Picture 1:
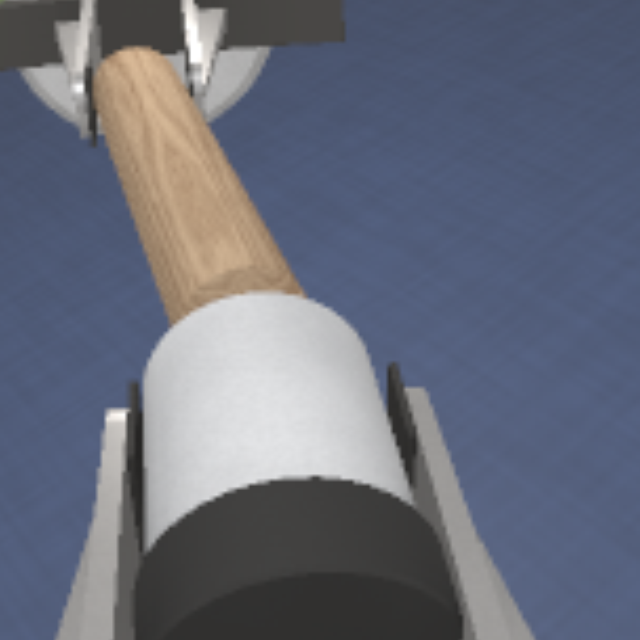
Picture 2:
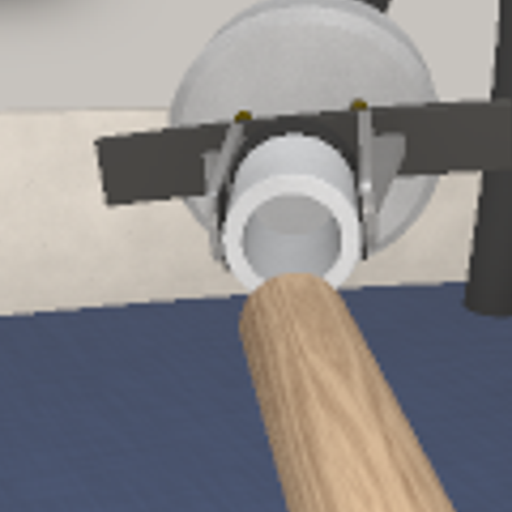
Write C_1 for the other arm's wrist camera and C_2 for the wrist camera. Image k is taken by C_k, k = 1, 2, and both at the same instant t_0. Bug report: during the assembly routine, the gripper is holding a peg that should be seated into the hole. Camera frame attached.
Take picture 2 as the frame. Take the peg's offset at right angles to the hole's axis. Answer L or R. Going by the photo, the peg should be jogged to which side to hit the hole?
L

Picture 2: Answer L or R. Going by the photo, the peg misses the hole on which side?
R

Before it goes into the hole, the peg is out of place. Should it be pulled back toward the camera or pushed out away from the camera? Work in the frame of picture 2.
Pulled back

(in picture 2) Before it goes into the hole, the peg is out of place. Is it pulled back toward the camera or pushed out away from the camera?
Pushed out

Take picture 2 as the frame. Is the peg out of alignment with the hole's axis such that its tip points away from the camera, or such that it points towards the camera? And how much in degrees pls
Away, 2°

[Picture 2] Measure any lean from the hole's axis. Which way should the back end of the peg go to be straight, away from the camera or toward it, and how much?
Away from the camera, 2 degrees.

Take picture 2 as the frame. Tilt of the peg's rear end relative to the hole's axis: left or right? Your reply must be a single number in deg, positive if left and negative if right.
-9

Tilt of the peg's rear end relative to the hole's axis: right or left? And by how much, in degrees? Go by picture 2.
Right, 9°

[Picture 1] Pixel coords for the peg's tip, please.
[243, 326]

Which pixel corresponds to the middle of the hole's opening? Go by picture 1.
[257, 389]

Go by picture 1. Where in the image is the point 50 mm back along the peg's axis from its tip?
[183, 194]

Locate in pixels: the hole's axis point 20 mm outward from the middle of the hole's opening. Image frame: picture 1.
[245, 312]

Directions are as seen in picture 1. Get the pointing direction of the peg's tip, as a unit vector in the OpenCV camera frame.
[0.24, 0.55, -0.80]

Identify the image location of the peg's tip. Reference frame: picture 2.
[293, 323]

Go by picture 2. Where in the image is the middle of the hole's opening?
[291, 241]

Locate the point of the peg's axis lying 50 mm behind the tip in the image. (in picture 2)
[337, 434]

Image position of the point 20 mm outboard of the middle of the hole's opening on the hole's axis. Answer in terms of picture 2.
[290, 272]

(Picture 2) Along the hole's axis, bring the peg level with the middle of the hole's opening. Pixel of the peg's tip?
[295, 273]

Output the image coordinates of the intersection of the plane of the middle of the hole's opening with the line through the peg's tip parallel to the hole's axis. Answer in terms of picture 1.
[261, 435]

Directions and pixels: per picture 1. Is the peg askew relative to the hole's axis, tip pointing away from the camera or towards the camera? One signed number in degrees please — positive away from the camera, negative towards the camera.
2

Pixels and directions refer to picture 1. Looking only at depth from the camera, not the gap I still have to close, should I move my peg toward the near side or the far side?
Toward the near side.
